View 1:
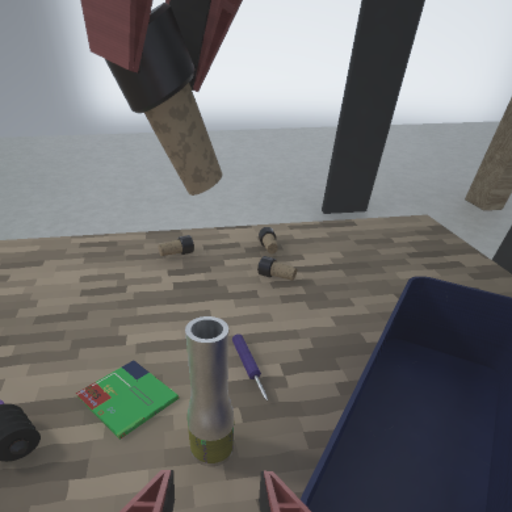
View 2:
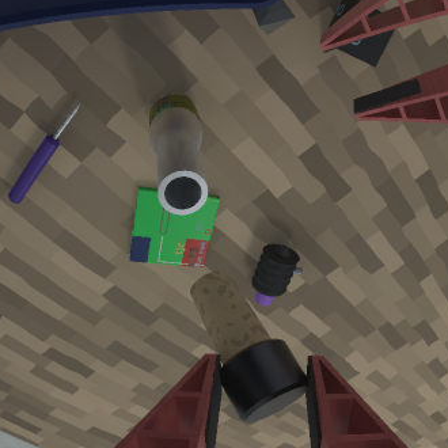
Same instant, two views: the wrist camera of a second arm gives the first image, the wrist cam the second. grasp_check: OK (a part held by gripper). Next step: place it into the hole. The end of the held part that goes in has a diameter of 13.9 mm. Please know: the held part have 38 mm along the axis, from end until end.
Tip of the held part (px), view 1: (205, 183)
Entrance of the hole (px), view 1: (207, 329)
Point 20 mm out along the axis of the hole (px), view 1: (205, 289)
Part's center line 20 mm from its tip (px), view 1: (172, 112)
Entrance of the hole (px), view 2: (183, 193)
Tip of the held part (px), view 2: (210, 284)
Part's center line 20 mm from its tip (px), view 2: (242, 344)
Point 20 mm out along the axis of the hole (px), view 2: (186, 220)
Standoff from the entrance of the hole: 6.04 cm
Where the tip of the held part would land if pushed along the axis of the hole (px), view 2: (191, 183)
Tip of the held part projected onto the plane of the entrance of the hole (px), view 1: (210, 336)
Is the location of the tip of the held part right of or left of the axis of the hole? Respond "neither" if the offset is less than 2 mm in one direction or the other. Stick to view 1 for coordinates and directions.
neither
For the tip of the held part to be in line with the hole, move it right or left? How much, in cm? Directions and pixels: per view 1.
0.13 cm left
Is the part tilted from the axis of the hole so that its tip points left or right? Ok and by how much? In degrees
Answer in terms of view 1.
25° right
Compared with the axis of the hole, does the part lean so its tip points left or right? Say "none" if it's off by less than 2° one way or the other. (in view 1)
Right
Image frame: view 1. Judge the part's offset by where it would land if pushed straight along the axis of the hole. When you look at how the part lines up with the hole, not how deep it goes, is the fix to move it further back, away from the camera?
Yes
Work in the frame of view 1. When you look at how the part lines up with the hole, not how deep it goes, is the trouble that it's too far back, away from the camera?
No
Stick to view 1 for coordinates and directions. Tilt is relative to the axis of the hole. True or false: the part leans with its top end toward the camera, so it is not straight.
True
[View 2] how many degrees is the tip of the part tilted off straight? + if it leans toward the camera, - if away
+20°
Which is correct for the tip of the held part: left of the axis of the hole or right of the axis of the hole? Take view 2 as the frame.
Right
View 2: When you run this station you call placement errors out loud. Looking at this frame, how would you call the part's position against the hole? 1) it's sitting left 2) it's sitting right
2
